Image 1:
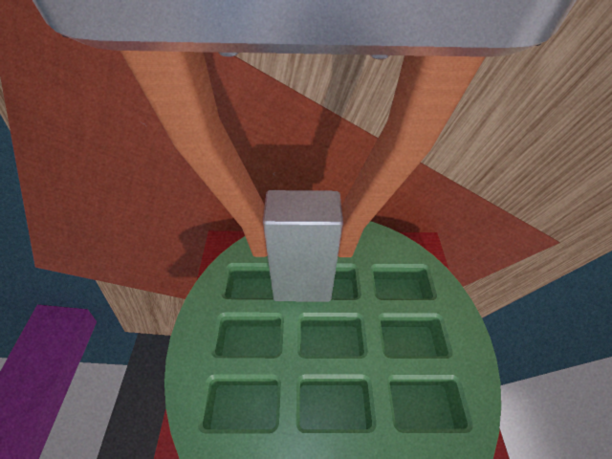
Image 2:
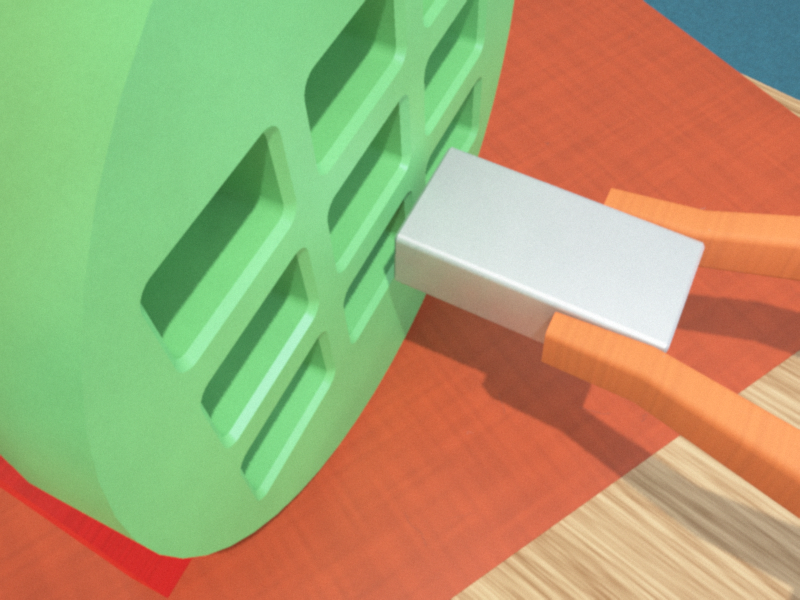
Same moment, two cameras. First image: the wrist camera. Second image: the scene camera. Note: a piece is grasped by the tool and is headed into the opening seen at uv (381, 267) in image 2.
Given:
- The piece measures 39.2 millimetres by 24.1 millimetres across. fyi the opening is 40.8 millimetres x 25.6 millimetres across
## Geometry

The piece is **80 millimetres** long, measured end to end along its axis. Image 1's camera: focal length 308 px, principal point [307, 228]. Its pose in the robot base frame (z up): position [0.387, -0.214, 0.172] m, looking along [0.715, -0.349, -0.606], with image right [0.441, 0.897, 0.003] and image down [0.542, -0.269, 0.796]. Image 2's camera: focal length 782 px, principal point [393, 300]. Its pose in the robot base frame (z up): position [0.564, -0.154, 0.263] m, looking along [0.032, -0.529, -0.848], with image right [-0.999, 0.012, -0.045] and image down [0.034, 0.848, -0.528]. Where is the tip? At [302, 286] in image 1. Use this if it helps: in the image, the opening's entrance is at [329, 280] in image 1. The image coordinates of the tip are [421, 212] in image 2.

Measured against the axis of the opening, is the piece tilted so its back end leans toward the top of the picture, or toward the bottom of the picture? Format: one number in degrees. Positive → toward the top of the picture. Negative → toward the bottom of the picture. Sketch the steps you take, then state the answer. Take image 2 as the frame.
Tip at [421, 212]
50 mm back along its center line: [574, 275]
If it were straight, that would be at [576, 269]
The difference has a component of 5.7 px toward the bottom of the picture
At about 3.44 px/mm, that's 5.7 / 3.44 = 1.7 mm
Its back end leans asin(1.7 / 50) = 2° that way, so its tip points toward the top of the picture
So: -2
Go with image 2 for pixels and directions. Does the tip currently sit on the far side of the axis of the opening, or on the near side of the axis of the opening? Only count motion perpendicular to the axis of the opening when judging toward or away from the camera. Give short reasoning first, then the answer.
Image 2: tip at [421, 212], opening at [381, 267]
Image 1: tip at [302, 286], opening at [329, 280]
Let g be the gap along the axis, d the offset away from image 2's camera, and s the offset downward in image 2
s ≈ -19.9 mm
In image 2 it looks 5.2 mm out along the axis: 0.95 g + 0.3 d + 0.01 s = 5.2
In image 1 it looks -17.9 mm across the axis (right is positive): -0.68 d + 0.73 s = -17.9
Solving: g = 4.1 mm, d = 5.0 mm
So: far side
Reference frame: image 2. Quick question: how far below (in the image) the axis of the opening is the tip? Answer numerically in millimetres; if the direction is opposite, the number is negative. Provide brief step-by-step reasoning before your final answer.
Tip at [421, 212], opening at [381, 267]
Gap along the axis ≈ 4.2 mm
Pushed straight in, it lands at [408, 208]
Its miss has a component of 65.1 px toward the top of the picture
Scale that way ≈ 3.26 px/mm
Offset = 65.1 / 3.26 = 20.0 mm
So: -20.0
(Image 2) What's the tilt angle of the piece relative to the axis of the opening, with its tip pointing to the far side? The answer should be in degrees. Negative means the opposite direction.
-3
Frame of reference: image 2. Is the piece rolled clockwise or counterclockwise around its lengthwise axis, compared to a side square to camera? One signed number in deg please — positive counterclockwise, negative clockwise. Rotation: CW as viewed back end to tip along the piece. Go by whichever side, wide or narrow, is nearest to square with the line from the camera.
-35
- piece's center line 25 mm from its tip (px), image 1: [302, 266]
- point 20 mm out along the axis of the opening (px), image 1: [331, 267]
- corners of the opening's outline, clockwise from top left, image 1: [301, 265], [355, 265], [358, 297], [301, 297]
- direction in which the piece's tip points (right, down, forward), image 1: [-0.02, 0.65, 0.76]
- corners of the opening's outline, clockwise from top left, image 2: [409, 193], [411, 243], [354, 341], [346, 296]
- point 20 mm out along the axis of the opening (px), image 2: [441, 290]
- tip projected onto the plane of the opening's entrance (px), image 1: [302, 289]
